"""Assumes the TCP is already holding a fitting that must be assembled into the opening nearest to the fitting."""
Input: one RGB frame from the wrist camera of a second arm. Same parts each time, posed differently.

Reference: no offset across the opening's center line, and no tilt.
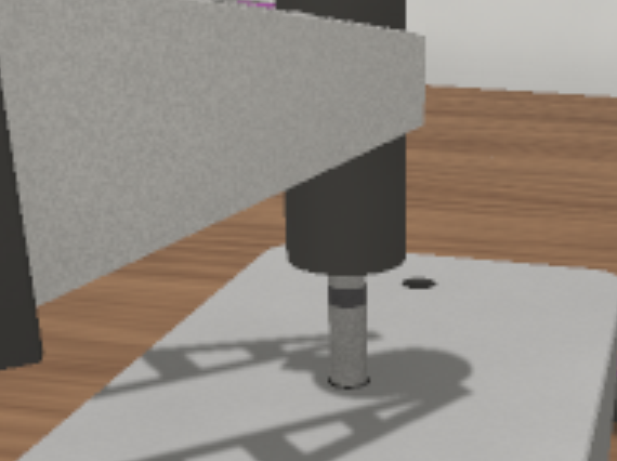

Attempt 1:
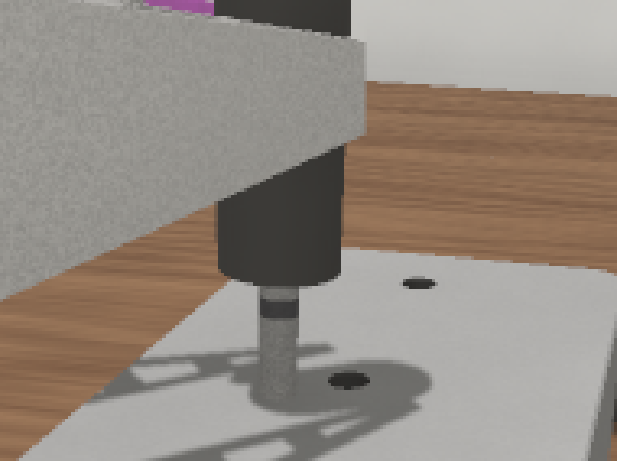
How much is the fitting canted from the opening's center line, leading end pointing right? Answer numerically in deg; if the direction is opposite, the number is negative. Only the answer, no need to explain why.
-4

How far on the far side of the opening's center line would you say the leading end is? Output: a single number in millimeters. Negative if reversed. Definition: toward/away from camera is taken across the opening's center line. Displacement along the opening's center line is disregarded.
-4

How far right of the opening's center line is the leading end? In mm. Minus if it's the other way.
-9

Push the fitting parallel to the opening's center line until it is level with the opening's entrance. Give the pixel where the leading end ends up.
[277, 395]

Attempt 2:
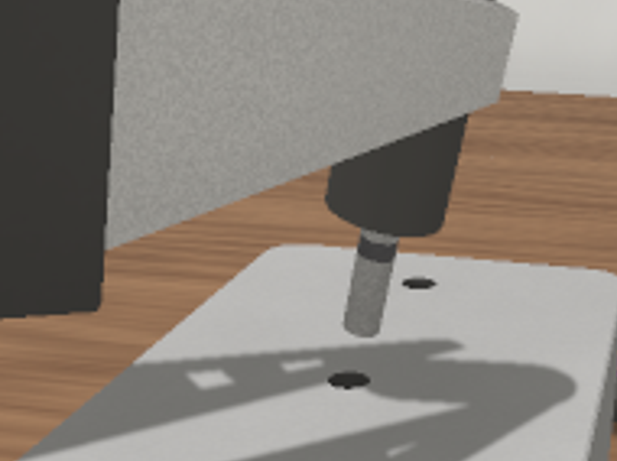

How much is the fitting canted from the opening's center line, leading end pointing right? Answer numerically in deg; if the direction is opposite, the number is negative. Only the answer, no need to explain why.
-11

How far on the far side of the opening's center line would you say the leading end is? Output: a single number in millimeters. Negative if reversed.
1

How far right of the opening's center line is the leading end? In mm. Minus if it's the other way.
2

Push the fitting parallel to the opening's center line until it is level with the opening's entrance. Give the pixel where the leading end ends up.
[361, 377]

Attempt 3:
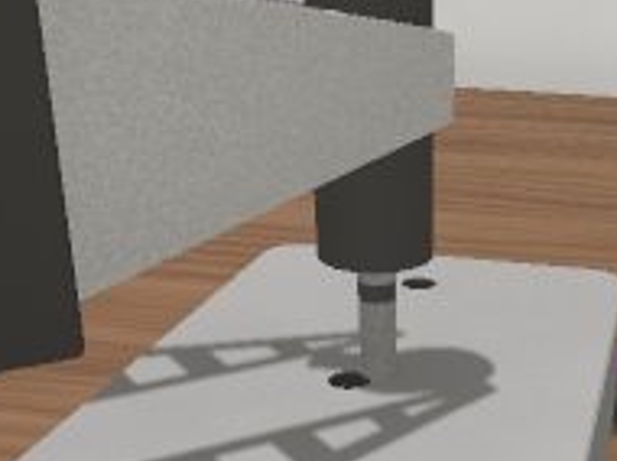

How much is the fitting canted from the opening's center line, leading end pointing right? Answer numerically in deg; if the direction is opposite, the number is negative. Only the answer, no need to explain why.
1

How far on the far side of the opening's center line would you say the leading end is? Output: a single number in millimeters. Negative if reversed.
2

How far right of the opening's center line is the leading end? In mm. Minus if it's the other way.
4

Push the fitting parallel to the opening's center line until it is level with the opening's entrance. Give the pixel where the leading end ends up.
[379, 374]
